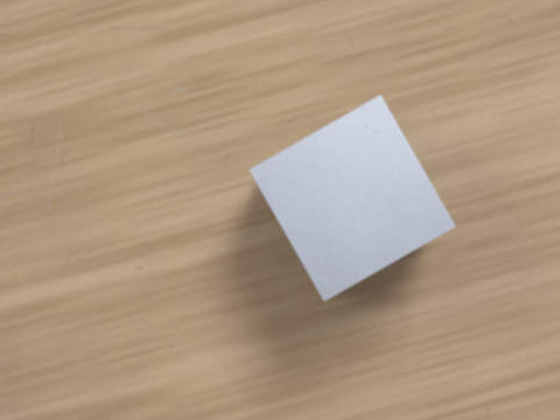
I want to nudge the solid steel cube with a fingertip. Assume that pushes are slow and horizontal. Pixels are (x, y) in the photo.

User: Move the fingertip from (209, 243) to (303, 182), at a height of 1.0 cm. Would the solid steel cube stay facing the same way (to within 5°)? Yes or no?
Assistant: No

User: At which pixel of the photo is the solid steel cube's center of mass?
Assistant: (347, 201)

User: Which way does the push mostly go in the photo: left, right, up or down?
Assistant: right
